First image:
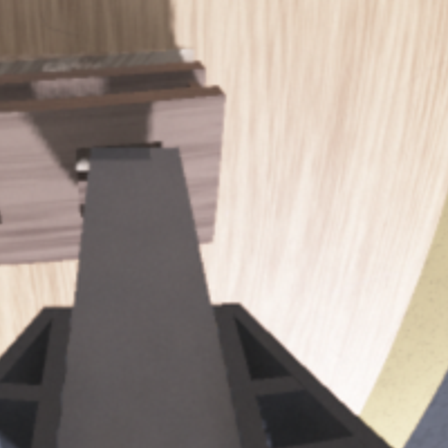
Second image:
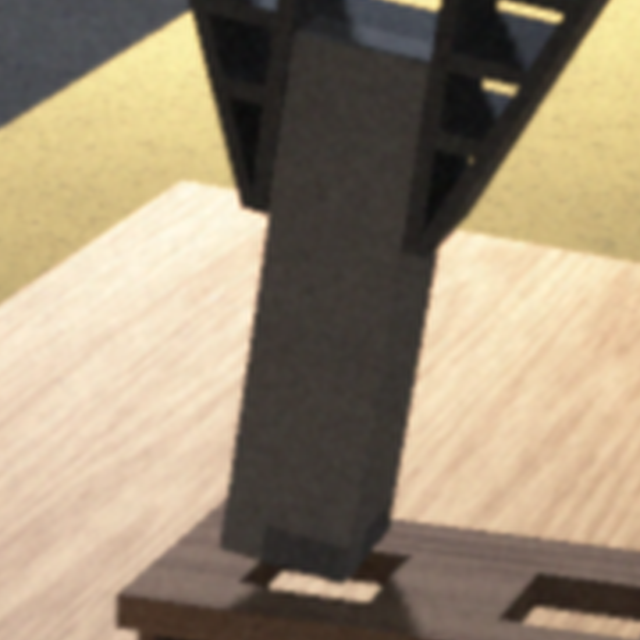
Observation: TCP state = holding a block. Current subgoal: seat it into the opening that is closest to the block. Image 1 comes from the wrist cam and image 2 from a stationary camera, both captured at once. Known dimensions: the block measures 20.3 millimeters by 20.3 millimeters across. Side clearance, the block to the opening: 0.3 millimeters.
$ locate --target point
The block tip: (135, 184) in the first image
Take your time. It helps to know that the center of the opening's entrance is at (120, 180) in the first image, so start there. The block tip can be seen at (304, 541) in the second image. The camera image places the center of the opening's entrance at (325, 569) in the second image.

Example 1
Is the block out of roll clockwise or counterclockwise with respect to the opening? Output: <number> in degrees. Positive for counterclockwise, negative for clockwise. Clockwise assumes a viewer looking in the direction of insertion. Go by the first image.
-1
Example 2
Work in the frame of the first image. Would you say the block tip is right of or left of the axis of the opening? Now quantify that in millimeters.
Right, 3 mm
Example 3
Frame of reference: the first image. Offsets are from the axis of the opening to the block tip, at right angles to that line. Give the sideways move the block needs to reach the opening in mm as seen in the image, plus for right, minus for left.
-3 mm
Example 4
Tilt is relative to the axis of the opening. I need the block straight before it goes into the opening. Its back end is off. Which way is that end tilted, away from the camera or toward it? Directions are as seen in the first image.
Toward the camera.
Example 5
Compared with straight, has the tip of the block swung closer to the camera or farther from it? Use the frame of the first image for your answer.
farther
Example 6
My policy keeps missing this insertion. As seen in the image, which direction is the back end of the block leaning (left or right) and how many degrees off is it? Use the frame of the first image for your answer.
Left, 8 degrees
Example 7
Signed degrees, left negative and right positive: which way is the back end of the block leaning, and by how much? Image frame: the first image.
-8°
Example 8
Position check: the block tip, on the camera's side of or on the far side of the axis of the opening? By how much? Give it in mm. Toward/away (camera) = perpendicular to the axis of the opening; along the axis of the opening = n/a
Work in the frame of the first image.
Camera's side, 1 mm
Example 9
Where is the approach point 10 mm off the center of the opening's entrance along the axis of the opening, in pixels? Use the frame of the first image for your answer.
(127, 204)
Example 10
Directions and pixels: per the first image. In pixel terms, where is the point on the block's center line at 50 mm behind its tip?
(141, 331)
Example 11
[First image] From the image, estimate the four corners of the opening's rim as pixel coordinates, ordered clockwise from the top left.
(75, 148), (162, 140), (161, 209), (80, 217)
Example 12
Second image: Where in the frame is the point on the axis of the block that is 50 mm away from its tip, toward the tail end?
(353, 241)
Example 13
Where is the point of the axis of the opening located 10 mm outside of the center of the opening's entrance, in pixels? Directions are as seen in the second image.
(326, 507)
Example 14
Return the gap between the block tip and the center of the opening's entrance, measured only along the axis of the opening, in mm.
5 mm
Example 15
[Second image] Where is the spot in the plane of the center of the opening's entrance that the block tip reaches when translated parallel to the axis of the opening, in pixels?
(303, 570)
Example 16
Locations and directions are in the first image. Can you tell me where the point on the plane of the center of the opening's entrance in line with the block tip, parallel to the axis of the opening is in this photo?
(131, 173)
